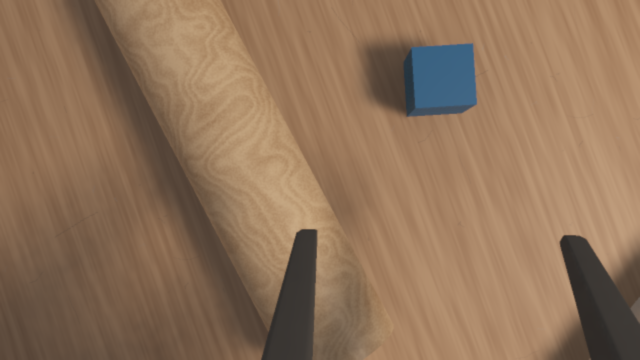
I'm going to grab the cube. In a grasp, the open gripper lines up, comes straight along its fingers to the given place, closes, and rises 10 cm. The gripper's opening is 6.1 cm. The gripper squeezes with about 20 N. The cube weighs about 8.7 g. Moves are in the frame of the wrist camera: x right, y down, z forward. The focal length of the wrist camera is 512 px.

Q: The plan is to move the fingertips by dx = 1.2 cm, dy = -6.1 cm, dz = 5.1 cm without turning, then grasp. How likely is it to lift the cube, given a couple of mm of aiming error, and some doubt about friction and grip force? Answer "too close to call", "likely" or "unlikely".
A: too close to call

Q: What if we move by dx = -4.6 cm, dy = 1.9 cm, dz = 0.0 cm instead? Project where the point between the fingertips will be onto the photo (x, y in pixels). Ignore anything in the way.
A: (257, 310)

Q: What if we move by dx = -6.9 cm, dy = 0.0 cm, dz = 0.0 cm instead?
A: (165, 236)

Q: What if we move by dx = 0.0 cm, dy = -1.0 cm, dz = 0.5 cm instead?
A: (433, 193)
